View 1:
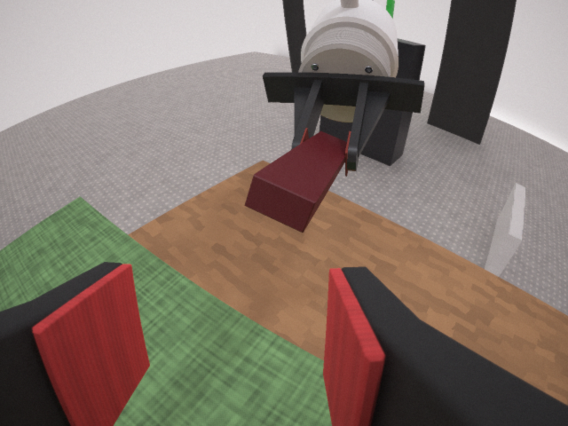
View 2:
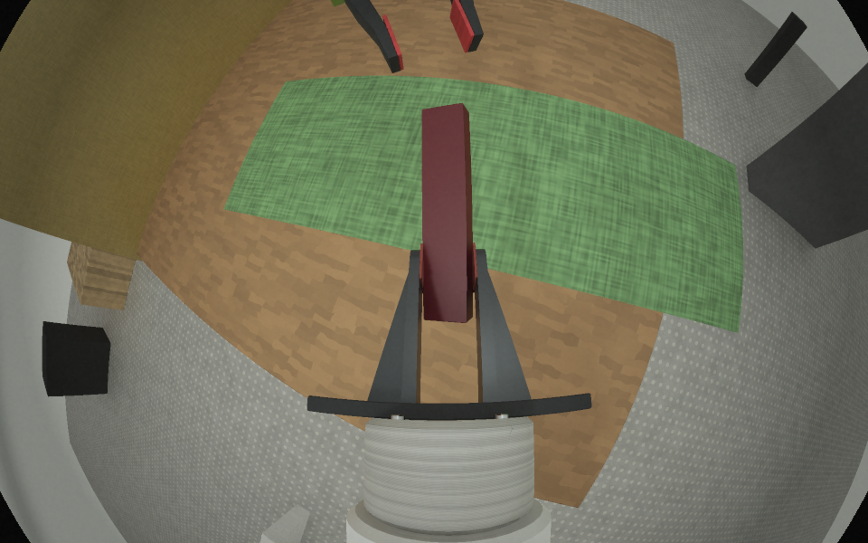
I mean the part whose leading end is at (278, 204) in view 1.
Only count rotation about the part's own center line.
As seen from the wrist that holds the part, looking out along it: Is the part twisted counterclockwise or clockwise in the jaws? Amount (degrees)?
18° counterclockwise

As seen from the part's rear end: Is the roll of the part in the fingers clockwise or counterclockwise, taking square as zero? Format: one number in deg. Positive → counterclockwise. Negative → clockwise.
18

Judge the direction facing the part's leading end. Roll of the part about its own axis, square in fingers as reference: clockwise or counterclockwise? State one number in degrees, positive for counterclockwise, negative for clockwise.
-18
